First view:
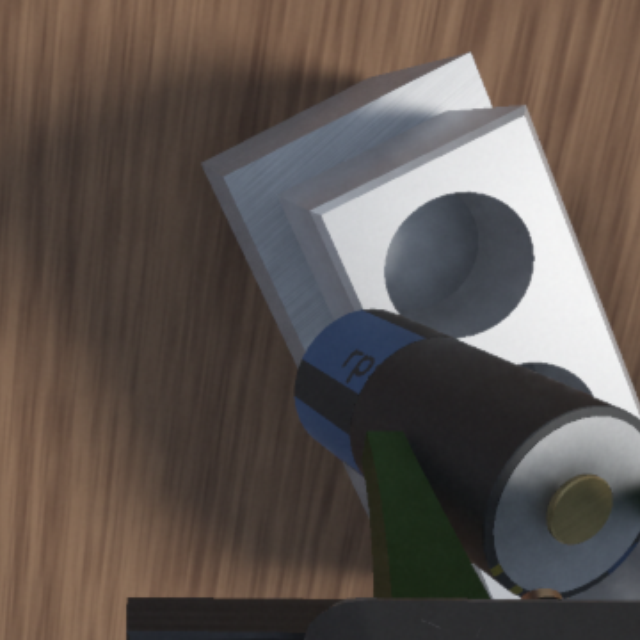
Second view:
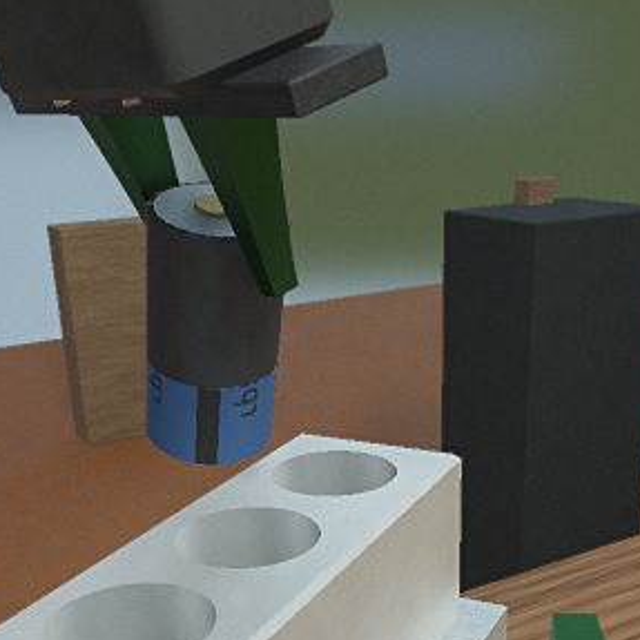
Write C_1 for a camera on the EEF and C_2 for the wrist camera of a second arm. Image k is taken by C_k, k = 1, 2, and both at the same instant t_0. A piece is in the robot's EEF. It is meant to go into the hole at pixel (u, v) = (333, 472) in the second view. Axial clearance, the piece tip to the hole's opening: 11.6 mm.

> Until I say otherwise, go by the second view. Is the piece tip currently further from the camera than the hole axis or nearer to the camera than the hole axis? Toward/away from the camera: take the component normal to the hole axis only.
Further
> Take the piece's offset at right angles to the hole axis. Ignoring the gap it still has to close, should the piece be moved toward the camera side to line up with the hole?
Yes
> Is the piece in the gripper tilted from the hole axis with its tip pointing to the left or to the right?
Left
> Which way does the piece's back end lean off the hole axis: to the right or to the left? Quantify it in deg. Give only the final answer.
Right, 7°
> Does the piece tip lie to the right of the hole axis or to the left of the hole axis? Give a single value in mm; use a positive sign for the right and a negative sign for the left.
-32.4
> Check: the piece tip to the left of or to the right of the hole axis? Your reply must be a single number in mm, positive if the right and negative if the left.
-32.4
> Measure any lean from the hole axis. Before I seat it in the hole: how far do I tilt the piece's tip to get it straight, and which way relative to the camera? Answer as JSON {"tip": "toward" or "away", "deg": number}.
{"tip": "toward", "deg": 16}
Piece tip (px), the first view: [361, 380]
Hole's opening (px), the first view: [459, 266]
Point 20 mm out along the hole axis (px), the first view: [494, 282]
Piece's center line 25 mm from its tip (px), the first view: [431, 422]
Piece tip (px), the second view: [209, 428]
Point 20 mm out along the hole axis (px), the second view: [331, 399]
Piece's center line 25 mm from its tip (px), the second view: [212, 346]
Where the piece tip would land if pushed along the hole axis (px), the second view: [212, 469]
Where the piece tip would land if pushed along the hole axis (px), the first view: [349, 366]
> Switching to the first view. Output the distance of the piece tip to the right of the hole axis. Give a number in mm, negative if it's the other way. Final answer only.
-23.2
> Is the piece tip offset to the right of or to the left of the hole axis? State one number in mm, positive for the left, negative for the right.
23.2
